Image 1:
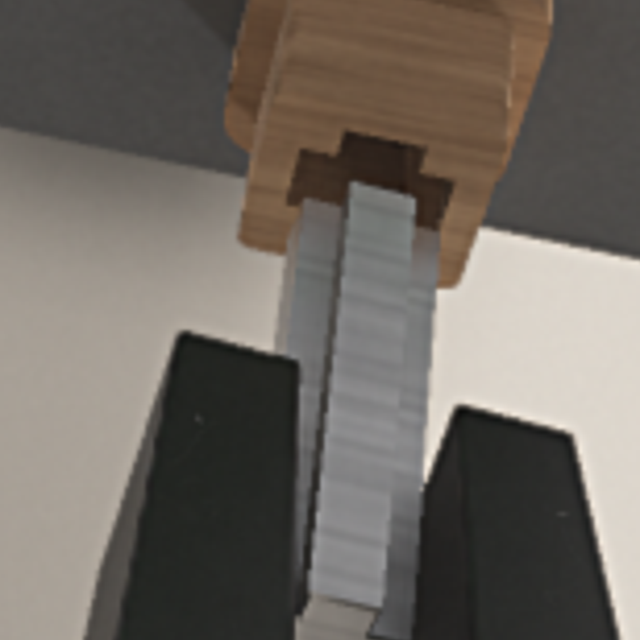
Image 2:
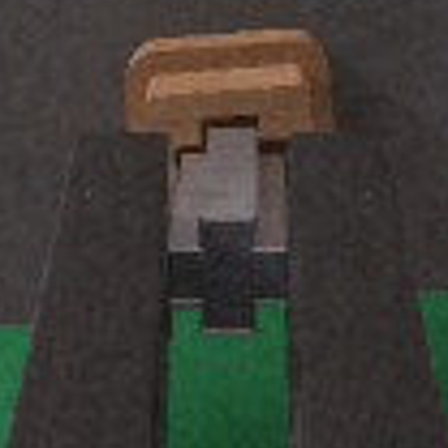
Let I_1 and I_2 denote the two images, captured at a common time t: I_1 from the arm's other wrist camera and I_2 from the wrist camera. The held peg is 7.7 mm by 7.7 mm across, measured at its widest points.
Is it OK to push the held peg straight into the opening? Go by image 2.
No. Roll the held peg 5 degrees anticlockwise, as seen from its tail end. Then guide it straight in.
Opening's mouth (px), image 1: x=369, y=192
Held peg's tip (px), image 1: x=363, y=233
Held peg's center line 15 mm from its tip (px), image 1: x=342, y=447
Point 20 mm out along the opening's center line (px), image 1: x=334, y=477
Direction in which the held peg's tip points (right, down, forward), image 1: [0.08, -0.63, 0.77]
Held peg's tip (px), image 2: x=232, y=177
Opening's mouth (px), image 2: x=232, y=171
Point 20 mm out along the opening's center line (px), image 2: x=233, y=234
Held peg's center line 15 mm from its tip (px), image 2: x=229, y=226
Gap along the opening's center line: 3 mm
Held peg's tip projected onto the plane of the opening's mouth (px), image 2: x=232, y=168
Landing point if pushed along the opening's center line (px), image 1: x=368, y=195
